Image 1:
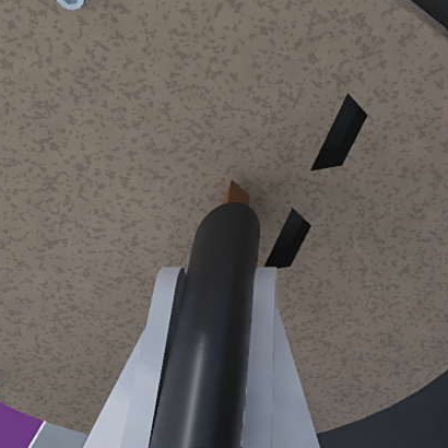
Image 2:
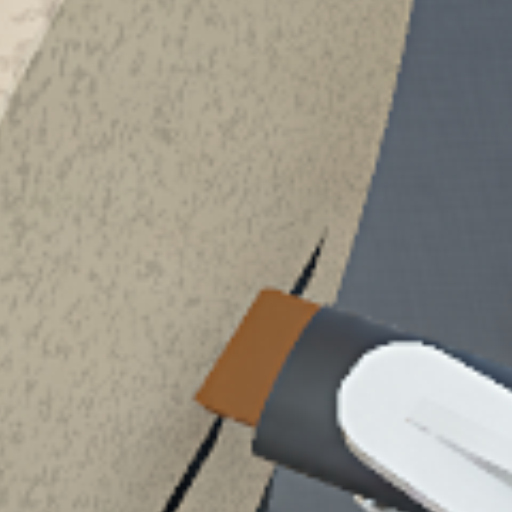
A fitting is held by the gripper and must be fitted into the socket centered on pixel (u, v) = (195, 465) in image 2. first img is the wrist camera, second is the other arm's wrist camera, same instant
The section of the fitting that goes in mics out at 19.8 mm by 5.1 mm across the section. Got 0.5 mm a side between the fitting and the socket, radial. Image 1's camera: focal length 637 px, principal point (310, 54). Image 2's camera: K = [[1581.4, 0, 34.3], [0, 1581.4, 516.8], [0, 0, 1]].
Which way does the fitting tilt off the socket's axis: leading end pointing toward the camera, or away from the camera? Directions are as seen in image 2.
Away
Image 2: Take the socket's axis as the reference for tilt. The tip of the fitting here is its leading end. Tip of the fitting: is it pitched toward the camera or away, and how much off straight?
Away, 2°
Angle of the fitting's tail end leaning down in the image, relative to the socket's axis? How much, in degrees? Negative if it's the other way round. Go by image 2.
0
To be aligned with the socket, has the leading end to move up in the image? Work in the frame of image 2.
No
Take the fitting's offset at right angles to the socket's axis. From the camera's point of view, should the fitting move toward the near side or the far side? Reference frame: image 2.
Toward the far side.
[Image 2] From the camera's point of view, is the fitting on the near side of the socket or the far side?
The near side.
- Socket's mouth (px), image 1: (288, 243)
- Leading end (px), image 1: (230, 212)
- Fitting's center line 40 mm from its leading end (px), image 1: (204, 381)
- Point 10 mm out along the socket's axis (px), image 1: (289, 277)
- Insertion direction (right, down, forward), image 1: [-0.04, -0.49, 0.87]
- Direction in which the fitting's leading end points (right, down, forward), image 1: [0.00, -0.50, 0.87]
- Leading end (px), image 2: (227, 355)
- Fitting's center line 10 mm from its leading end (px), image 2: (305, 384)
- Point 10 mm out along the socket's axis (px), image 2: (269, 495)
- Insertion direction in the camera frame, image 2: [-0.88, -0.37, 0.29]
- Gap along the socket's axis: 0.7 mm
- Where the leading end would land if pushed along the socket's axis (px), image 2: (222, 353)
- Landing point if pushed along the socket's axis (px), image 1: (230, 210)
